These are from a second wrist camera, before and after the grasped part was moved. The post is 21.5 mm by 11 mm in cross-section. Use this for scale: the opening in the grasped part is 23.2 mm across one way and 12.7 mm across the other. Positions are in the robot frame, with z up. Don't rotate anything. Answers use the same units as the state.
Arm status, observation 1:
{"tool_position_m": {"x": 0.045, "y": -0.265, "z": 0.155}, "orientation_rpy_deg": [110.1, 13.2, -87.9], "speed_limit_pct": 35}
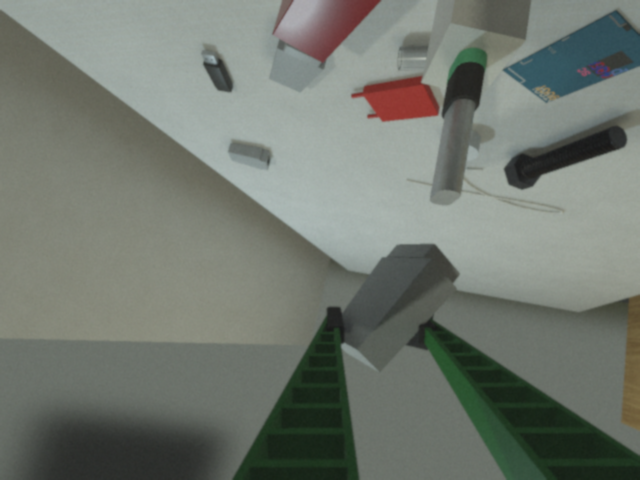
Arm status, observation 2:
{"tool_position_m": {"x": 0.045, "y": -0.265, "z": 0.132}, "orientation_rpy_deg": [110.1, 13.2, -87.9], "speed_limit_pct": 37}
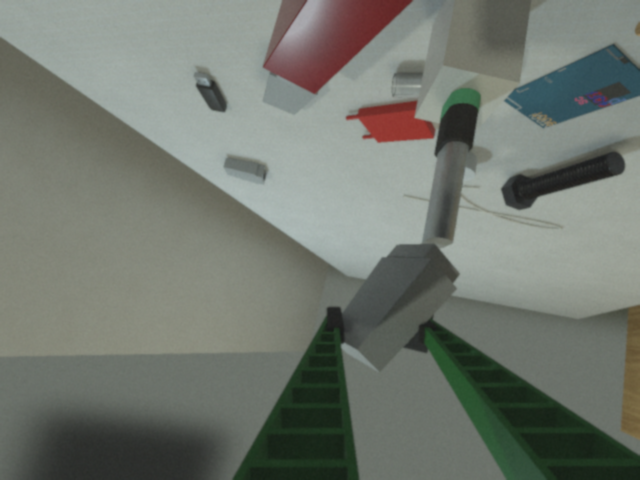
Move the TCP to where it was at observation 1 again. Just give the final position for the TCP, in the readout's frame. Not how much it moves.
{"x": 0.045, "y": -0.265, "z": 0.155}
